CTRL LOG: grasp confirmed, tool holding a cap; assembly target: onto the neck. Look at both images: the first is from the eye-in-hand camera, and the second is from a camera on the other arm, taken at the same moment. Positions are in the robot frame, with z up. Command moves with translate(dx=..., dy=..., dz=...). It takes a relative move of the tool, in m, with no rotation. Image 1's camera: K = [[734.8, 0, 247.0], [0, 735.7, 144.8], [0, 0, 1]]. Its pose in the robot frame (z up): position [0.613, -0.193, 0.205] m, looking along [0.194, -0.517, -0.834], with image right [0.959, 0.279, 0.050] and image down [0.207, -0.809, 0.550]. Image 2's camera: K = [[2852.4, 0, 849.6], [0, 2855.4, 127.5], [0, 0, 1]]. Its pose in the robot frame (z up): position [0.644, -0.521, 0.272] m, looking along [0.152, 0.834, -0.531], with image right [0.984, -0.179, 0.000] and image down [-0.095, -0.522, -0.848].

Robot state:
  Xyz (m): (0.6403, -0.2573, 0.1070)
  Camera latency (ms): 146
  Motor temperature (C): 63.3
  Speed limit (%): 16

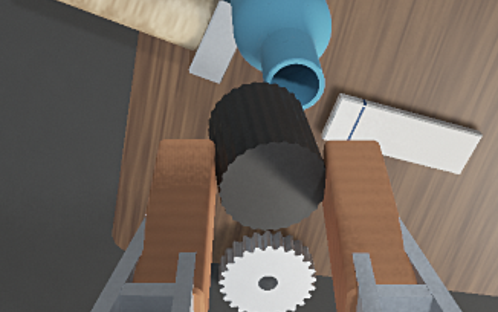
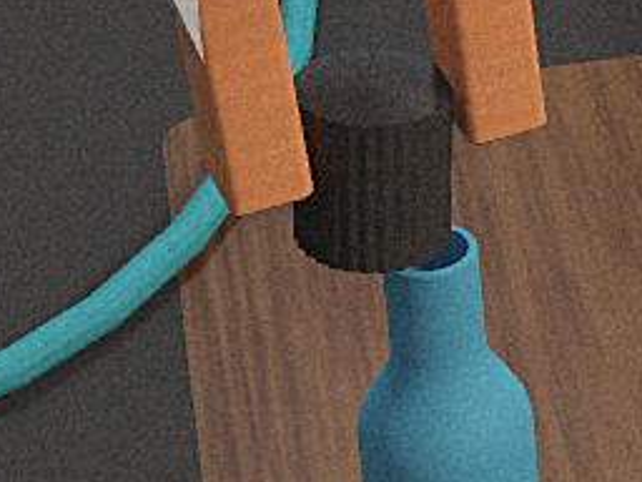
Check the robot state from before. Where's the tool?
(0.6403, -0.2573, 0.1070)

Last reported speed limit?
16%

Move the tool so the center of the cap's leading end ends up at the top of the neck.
translate(dx=0.0059, dy=0.0056, dz=-0.0068)
